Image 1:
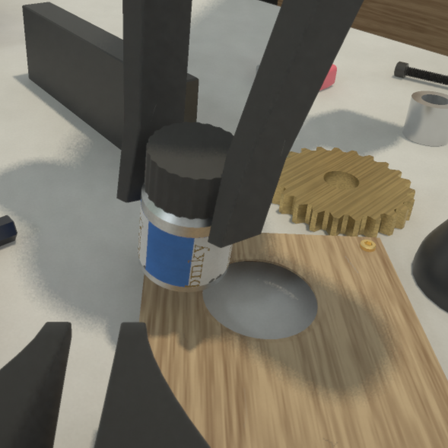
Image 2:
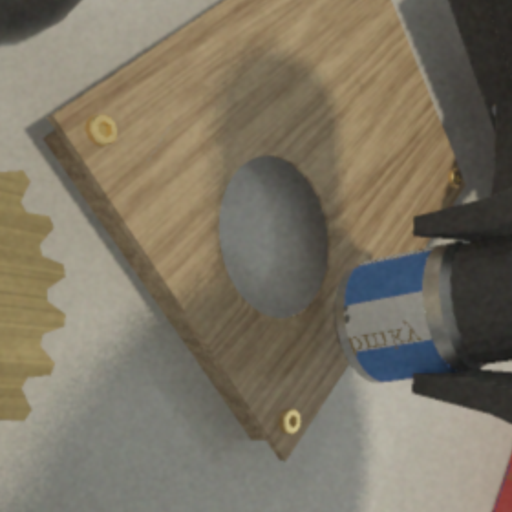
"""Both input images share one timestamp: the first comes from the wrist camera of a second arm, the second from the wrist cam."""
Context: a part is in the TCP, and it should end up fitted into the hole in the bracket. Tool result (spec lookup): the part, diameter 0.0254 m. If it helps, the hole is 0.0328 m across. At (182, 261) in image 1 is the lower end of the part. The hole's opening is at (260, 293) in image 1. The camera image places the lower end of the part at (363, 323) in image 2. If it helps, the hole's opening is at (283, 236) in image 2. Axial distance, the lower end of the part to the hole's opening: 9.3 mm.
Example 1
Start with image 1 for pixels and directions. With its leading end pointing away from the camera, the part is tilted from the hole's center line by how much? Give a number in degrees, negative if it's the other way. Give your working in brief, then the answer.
If it were straight, the part would be seen about 51° from end-on
It's seen about 44° from end-on
Its back end leans 51 - 44 = 7° toward the camera, so its leading end points away from the camera
So: 7
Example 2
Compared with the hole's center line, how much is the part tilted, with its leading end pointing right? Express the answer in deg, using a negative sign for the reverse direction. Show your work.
Leading end at (182, 261)
30 mm back along its center line: (193, 177)
If it were straight, that would be at (187, 169)
The difference has a component of 6.8 px right
At about 3.96 px/mm, that's 6.8 / 3.96 = 1.7 mm
Its back end leans asin(1.7 / 30) = 3° that way, so its leading end points left
So: -3
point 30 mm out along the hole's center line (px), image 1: (272, 205)
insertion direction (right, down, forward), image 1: [-0.04, 0.88, 0.48]
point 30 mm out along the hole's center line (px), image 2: (408, 221)
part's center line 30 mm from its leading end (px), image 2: (493, 300)
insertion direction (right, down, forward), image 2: [-0.87, 0.06, 0.48]
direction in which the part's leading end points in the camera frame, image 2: [-0.89, 0.17, 0.42]
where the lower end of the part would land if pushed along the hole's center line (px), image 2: (328, 325)
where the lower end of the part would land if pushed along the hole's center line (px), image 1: (181, 287)
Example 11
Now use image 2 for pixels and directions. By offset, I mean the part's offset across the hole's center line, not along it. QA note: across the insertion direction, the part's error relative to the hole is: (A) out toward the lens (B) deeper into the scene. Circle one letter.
B
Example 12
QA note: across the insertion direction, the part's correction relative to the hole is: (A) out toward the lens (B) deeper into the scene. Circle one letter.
A
